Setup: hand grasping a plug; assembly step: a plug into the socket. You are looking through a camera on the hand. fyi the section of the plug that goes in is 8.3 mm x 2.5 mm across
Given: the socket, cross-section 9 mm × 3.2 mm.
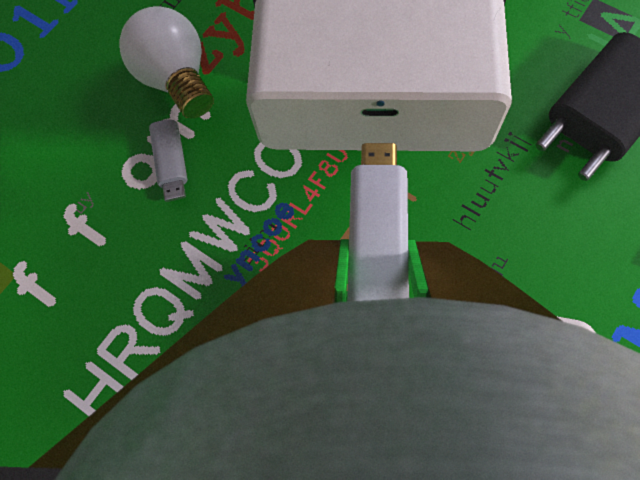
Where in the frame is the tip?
(379, 145)
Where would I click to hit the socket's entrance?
(379, 112)
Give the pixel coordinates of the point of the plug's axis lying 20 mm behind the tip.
(378, 222)
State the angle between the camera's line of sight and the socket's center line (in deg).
59°
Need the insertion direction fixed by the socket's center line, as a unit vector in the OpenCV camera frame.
[0.03, -0.94, 0.33]
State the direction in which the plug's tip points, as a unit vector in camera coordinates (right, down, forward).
[0.04, -0.91, 0.41]
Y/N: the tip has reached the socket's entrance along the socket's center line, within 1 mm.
No
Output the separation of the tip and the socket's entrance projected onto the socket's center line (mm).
11.7 mm
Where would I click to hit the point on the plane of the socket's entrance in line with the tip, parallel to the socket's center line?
(379, 102)
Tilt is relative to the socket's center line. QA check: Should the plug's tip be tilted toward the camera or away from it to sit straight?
The tip should be tilted 5° toward the camera.
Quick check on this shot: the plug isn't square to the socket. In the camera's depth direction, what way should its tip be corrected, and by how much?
Toward the camera, 5°
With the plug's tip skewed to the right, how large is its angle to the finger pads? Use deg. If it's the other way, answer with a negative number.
0
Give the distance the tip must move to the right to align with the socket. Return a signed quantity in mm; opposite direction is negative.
0.1
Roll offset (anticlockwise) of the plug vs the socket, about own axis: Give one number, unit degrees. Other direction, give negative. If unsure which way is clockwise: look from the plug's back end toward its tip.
0
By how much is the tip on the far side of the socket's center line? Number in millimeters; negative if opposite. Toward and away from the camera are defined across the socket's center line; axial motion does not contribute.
-4.8
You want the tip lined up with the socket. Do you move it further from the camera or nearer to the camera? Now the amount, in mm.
Further, 4.8 mm
